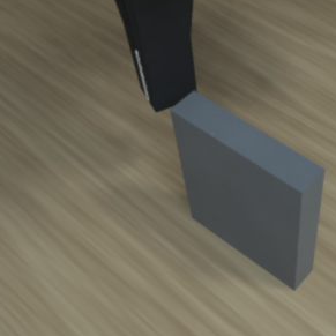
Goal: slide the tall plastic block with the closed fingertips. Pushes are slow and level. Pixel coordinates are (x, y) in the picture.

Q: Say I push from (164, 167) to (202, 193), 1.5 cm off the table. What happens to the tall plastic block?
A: It slides along with almost no turn.
